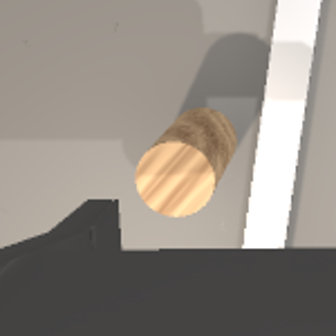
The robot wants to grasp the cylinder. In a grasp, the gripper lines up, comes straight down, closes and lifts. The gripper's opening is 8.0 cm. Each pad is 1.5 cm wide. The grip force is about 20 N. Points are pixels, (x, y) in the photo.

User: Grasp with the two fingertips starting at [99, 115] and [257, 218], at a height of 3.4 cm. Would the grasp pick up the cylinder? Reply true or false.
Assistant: true
